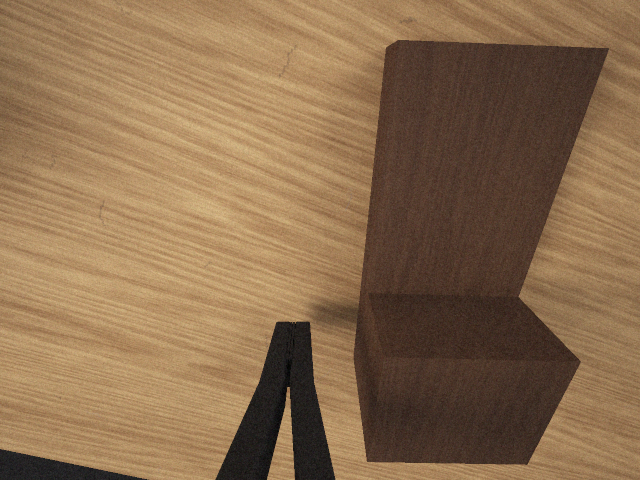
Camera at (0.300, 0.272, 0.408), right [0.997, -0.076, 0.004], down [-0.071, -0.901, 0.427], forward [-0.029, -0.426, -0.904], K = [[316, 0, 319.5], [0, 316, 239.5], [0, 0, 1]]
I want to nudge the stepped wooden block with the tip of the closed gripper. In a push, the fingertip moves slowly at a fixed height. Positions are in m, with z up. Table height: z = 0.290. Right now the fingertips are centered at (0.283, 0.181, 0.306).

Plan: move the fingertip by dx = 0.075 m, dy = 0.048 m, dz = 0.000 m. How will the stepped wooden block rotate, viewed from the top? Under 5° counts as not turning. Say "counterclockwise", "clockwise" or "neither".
clockwise

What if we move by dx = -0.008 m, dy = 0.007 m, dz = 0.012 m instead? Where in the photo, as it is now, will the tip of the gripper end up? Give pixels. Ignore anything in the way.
(266, 345)

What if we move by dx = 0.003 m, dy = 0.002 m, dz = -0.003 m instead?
(299, 326)

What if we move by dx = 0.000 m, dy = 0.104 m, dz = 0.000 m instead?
(250, 41)
